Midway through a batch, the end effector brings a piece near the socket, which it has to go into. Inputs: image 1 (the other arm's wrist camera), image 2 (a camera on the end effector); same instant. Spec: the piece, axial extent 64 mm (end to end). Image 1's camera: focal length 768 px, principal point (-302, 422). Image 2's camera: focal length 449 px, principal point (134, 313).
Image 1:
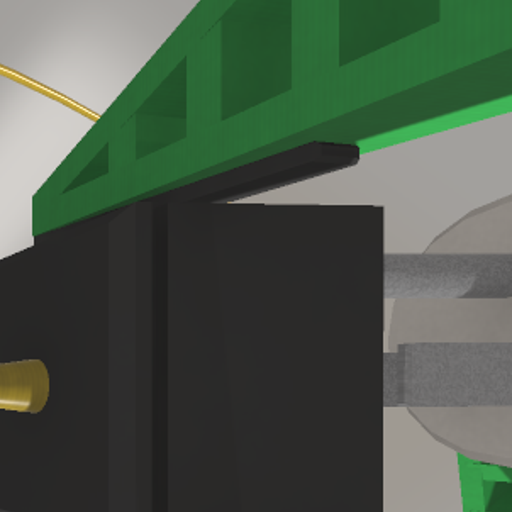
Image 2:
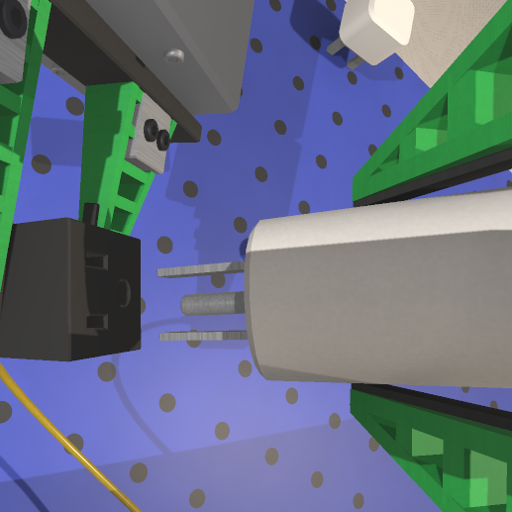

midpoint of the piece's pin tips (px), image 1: (344, 330)
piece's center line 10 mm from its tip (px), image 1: (434, 330)
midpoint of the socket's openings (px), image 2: (110, 292)
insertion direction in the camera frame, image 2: [-0.88, 0.00, 0.47]
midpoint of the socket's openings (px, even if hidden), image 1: (259, 385)
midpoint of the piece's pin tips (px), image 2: (173, 305)

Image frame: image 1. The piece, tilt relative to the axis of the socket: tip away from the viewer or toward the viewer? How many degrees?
2° away

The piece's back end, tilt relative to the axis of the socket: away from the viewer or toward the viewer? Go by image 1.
toward
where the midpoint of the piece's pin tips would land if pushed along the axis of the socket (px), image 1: (238, 330)
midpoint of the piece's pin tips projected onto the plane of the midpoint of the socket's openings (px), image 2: (123, 305)
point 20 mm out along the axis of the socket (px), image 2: (198, 289)
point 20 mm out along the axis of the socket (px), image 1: (438, 384)
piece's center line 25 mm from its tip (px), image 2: (295, 299)

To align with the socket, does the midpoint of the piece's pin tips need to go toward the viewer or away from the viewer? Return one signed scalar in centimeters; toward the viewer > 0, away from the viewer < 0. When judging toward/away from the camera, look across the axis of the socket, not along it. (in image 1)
0.3
